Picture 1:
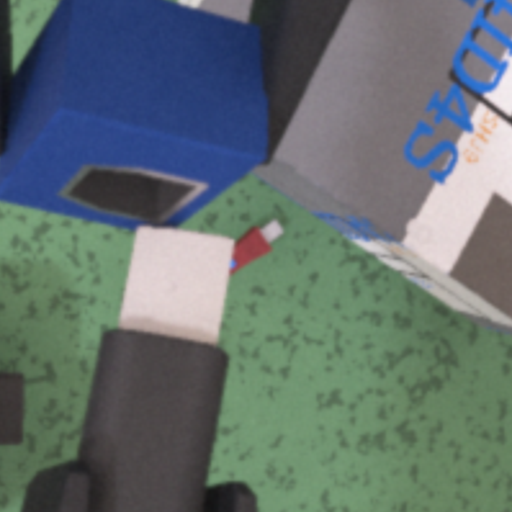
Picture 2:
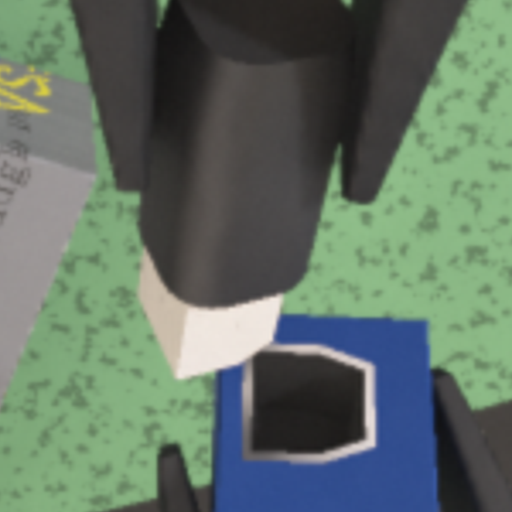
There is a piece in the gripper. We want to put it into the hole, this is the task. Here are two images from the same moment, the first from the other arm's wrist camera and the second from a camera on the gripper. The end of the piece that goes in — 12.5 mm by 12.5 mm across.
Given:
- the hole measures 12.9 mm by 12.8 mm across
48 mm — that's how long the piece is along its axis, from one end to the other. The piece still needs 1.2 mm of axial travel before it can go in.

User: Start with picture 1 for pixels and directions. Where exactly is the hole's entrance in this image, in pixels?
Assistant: (128, 193)
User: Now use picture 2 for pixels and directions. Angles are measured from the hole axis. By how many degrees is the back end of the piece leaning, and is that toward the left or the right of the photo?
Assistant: 3°, toward the right.
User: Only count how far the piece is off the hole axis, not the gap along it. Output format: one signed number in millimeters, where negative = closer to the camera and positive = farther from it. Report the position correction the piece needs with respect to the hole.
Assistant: -7.4
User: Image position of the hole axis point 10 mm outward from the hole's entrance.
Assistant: (318, 359)
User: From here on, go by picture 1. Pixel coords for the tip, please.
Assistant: (185, 242)
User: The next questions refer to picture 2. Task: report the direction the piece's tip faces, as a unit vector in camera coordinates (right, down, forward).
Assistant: [-0.11, 0.70, 0.71]
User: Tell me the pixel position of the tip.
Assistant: (207, 325)
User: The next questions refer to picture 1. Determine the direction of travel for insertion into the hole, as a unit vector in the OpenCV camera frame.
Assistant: [0.09, -0.89, 0.44]
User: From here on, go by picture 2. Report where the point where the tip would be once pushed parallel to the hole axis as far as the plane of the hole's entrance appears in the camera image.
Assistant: (206, 331)
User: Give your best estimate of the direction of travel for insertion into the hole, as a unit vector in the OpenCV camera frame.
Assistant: [-0.04, 0.60, 0.80]
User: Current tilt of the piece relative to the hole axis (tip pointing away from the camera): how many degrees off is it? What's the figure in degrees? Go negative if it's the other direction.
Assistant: -8
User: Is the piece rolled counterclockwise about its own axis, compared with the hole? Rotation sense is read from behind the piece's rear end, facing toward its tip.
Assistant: yes
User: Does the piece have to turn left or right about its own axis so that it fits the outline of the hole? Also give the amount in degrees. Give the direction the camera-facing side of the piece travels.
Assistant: left, 23°
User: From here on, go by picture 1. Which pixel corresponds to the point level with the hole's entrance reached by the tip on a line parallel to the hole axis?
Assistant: (186, 234)
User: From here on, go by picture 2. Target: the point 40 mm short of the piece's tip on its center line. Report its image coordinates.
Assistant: (253, 65)
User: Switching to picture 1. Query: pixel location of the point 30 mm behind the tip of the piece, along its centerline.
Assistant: (143, 467)
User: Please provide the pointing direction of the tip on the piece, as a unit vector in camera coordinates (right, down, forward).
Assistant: [0.20, -0.92, 0.35]
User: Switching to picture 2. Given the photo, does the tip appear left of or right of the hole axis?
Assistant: left
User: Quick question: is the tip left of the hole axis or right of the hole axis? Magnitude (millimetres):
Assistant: left, 12.7 mm
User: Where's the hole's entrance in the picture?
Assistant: (308, 402)
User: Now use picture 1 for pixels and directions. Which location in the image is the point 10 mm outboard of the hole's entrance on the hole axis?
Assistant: (121, 270)
